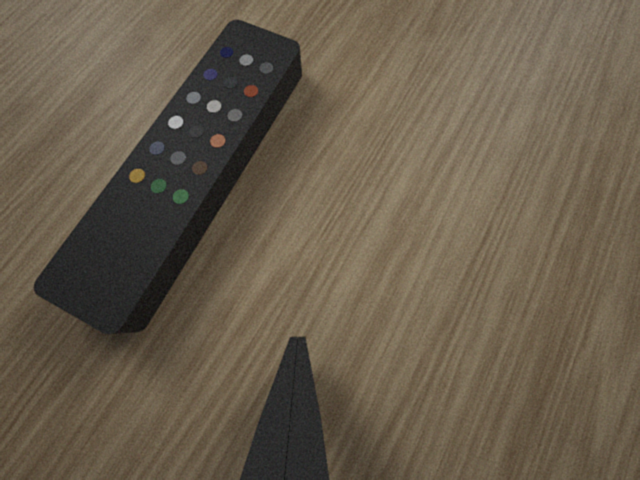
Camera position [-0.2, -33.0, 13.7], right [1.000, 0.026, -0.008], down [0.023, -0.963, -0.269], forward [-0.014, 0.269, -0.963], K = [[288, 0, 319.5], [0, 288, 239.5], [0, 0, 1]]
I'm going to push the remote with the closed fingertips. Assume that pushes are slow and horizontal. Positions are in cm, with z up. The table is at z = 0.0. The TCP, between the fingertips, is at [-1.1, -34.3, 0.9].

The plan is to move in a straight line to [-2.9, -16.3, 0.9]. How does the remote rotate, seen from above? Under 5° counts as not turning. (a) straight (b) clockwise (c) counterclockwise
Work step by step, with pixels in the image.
The push goes from [298, 351] to [283, 23].
In the image, it goes mostly up.
The center of mass is at [191, 161].
The push's line passes right of the center of mass.
Pushing up, right of the center of mass, turns it counterclockwise.
Answer: c

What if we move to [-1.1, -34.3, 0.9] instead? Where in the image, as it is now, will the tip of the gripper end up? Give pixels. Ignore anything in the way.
[299, 351]

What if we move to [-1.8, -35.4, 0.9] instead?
[281, 380]

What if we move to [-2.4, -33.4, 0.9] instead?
[270, 327]
